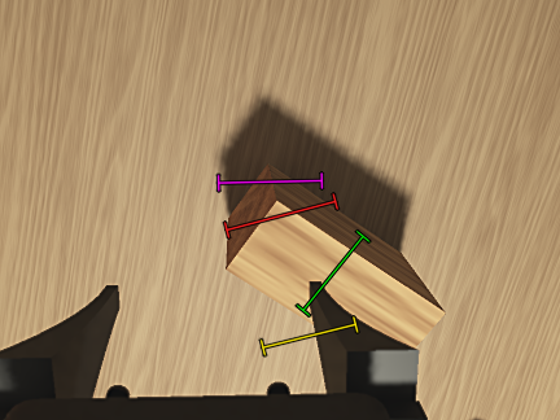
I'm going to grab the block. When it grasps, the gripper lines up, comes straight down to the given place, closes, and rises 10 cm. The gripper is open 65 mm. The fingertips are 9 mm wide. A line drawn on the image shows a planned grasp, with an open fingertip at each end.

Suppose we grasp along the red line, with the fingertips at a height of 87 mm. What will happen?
The fingers miss it, and close on air.
